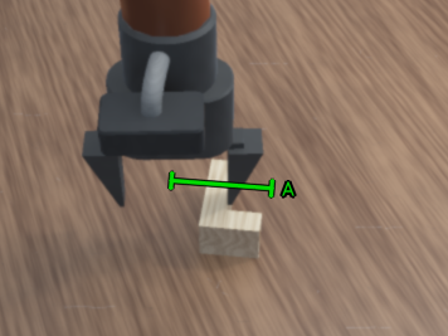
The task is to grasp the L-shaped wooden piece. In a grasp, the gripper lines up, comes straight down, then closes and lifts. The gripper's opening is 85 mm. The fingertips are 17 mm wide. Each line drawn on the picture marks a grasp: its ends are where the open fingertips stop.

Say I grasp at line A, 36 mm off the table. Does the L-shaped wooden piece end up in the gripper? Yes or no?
No
